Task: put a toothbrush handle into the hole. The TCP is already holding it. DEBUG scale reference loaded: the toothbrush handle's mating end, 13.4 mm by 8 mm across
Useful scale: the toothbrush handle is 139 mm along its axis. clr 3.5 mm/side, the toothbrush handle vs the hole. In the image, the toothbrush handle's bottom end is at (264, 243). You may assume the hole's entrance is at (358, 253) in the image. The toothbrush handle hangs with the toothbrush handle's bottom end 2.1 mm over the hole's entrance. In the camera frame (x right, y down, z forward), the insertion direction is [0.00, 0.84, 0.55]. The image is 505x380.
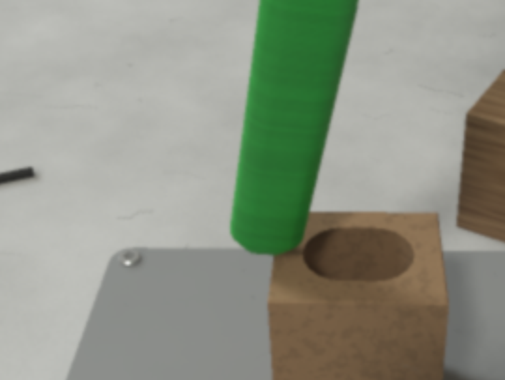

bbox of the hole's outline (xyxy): [303, 227, 413, 281]
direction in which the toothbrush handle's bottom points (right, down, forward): [-0.17, 0.66, 0.73]
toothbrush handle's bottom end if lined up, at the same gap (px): (358, 244)

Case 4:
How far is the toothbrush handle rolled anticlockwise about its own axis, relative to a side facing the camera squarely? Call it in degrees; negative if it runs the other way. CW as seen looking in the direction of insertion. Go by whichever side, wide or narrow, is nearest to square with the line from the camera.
7

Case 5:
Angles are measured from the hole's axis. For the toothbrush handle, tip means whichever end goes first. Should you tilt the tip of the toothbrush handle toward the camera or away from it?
toward

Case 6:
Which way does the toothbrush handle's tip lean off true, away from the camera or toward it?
Away

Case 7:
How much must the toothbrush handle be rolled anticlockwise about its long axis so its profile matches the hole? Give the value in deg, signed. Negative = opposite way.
-4

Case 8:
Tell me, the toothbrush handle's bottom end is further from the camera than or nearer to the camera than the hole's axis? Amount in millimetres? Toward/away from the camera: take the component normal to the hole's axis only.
further, 1 mm

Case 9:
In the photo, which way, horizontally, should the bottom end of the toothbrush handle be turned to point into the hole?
Right

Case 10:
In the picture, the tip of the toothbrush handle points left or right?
left
